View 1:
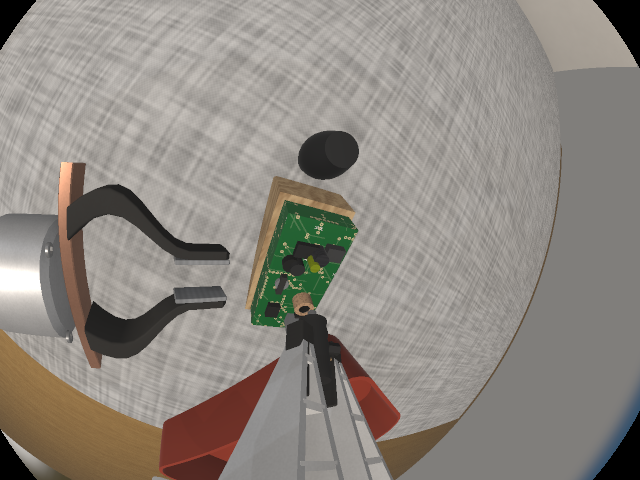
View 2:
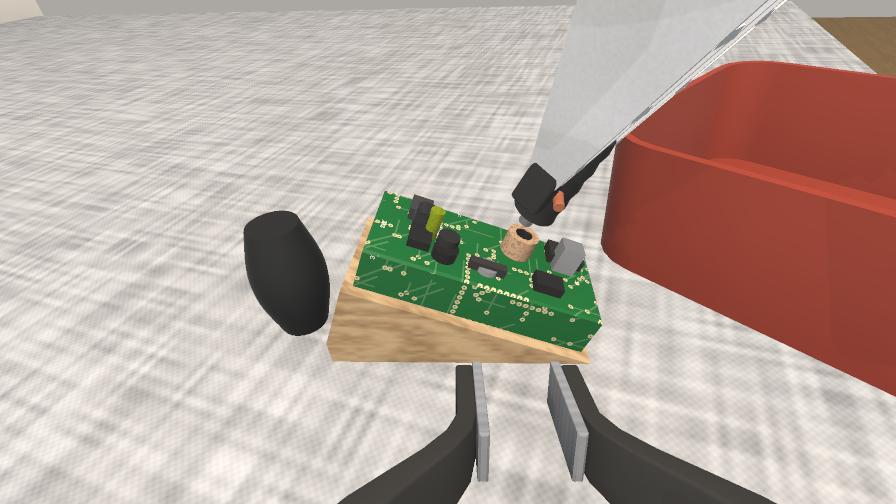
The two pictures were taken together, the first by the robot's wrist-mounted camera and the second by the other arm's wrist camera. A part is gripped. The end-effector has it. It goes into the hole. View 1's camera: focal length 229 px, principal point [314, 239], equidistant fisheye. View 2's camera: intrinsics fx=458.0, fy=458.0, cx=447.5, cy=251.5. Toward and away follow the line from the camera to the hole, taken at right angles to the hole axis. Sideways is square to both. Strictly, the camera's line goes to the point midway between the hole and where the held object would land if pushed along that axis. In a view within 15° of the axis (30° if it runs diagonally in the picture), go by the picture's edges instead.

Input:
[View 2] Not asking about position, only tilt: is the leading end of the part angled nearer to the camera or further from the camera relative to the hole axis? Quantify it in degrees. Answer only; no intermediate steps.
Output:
7° further
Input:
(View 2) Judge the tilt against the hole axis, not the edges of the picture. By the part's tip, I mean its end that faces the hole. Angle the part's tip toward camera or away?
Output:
toward
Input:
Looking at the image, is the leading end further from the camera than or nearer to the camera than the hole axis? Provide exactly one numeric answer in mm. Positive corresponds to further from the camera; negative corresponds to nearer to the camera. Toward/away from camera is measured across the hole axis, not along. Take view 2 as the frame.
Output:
2.8
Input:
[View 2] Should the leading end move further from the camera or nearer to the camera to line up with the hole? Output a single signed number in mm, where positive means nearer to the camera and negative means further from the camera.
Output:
2.8
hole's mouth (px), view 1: [304, 309]
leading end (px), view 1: [312, 312]
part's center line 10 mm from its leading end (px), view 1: [313, 331]
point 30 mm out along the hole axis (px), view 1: [320, 370]
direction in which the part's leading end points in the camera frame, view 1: [-0.05, -0.58, 0.82]
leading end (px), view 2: [524, 221]
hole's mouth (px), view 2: [524, 234]
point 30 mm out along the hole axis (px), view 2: [577, 135]
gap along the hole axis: 1.9 mm
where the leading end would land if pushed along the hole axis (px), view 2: [522, 227]
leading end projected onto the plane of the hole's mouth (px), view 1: [311, 309]
